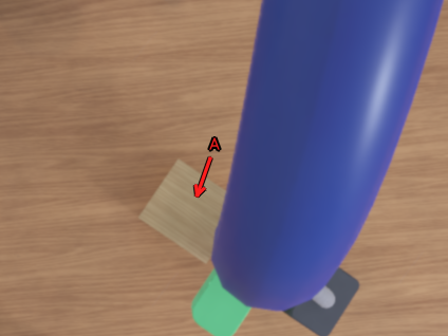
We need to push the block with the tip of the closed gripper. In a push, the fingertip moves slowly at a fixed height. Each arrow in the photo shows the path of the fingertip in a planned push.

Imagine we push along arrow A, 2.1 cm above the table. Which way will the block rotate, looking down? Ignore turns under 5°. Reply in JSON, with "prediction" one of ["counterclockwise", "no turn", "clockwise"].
{"prediction": "no turn"}
